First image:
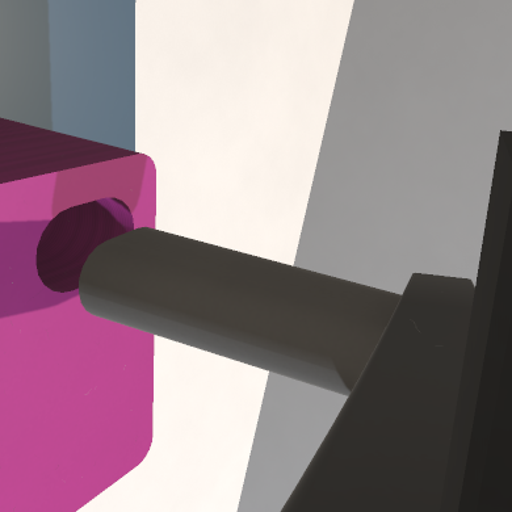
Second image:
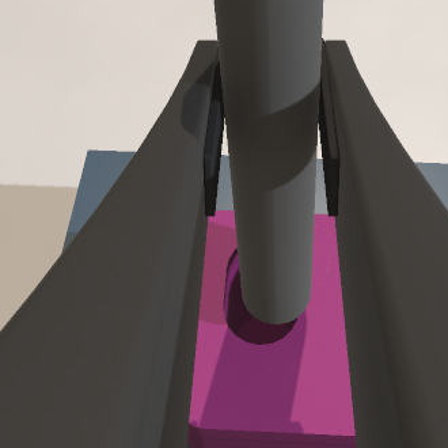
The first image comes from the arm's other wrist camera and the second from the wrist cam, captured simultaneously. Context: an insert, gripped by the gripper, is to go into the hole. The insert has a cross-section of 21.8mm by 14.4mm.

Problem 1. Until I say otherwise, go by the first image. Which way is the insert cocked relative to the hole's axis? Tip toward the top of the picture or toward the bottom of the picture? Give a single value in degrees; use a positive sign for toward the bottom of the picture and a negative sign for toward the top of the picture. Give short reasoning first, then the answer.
Tip at [124, 270]
30 mm back along its center line: [263, 311]
If it were straight, that would be at [263, 313]
The difference has a component of 2.6 px toward the top of the picture
At about 5.84 px/mm, that's 2.6 / 5.84 = 0.4 mm
Its tail end leans asin(0.4 / 30) = 1° that way, so its tip points toward the bottom of the picture
So: 1

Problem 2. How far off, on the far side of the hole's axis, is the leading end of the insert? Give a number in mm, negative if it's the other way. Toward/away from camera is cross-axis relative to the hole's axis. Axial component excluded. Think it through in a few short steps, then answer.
The first image: tip at [124, 270], hole at [88, 243]
The second image: tip at [276, 271], hole at [262, 288]
Let g be the gap along the axis, d the offset away from the first image's camera, and s the offset downward in the first image
s ≈ 2.7 mm
In the first image it looks 7.2 mm out along the axis: 0.75 g + 0.66 d - 0.01 s = 7.2
In the second image it looks 3.0 mm across the axis (right is positive): 0.54 d + 0.84 s = 3.0
Solving: g = 8.4 mm, d = 1.4 mm
So: 1.4

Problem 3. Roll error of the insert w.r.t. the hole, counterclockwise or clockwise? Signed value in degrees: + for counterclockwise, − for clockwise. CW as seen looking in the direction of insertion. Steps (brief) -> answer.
Across its tip, its midline runs from [122, 234] to [126, 305]
Matched to the hole, that would run from [123, 233] to [124, 305]
So it's rolled about 3° counterclockwise
So: 3

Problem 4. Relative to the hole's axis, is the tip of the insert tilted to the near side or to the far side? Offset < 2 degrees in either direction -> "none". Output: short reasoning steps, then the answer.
If it were straight, the insert would be seen about 52° from end-on
It's seen about 51° from end-on
Its tail end leans 52 - 51 = 1° to the near side, so its tip points to the far side
So: none

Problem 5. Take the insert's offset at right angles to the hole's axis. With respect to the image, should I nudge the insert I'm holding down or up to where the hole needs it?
up
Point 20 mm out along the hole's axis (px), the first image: [176, 270]
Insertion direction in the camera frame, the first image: [-0.92, -0.24, 0.29]
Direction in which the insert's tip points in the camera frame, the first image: [-0.93, -0.23, 0.30]
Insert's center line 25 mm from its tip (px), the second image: [274, 209]
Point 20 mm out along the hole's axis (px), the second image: [261, 243]
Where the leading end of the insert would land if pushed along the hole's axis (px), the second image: [276, 289]
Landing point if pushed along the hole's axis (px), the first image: [88, 259]
